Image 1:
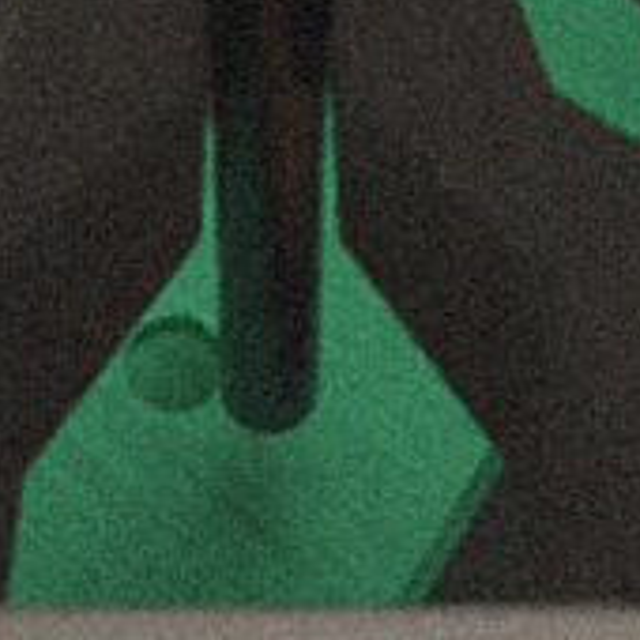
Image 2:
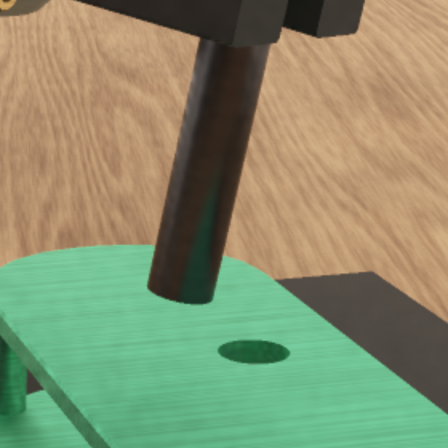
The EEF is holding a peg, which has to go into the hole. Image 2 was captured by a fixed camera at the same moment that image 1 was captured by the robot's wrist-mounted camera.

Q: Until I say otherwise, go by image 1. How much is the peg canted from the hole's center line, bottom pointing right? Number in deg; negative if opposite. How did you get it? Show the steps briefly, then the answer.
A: Bottom at (269, 387)
30 mm back along its center line: (269, 77)
If it were straight, that would be at (319, 134)
The difference has a component of 56.9 px left
At about 16.75 px/mm, that's 56.9 / 16.75 = 3.4 mm
Its top leans asin(3.4 / 30) = 7° that way, so its bottom points right
Answer: 7

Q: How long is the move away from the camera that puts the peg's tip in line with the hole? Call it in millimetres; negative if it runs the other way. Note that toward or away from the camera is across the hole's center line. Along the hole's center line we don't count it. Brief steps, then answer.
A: Image 1: bottom at (269, 387), hole at (175, 362)
Image 2: bottom at (179, 292), hole at (253, 351)
Let g be the gap along the axis, d the offset away from image 1's camera, and s the offset to the right in image 1
s ≈ 7.3 mm
In image 1 it looks -1.0 mm out along the axis: 0.46 g + 0.88 d - 0.06 s = -1.0
In image 2 it looks 6.0 mm out along the axis: 0.94 g - 0.21 d - 0.27 s = 6.0
Solving: g = 7.5 mm, d = -4.5 mm
Answer: 4.5

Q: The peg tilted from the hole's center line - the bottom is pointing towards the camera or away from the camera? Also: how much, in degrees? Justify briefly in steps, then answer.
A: Bottom at (269, 387)
30 mm back along its center line: (269, 77)
If it were straight, that would be at (319, 134)
The difference has a component of 53.3 px away from the camera
At about 13.64 px/mm, that's 53.3 / 13.64 = 3.9 mm
Its top leans asin(3.9 / 30) = 7° that way, so its bottom points towards the camera
Answer: 7 deg towards

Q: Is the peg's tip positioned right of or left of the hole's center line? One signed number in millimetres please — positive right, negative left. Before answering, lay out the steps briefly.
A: Bottom at (269, 387), hole at (175, 362)
Gap along the axis ≈ 7.4 mm
Pushed straight in, it lands at (259, 436)
Its miss has a component of 94.9 px right
Scale that way ≈ 13.0 px/mm
Offset = 94.9 / 13.0 = 7.3 mm
Answer: 7.3

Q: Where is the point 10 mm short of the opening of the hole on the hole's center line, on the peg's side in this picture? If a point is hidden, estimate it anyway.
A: (182, 293)

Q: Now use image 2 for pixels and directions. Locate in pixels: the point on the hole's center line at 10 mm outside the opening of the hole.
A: (257, 264)

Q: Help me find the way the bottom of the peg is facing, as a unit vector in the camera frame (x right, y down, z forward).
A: [-0.17, 0.92, 0.36]

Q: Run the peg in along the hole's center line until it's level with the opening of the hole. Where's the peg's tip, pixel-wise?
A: (177, 357)
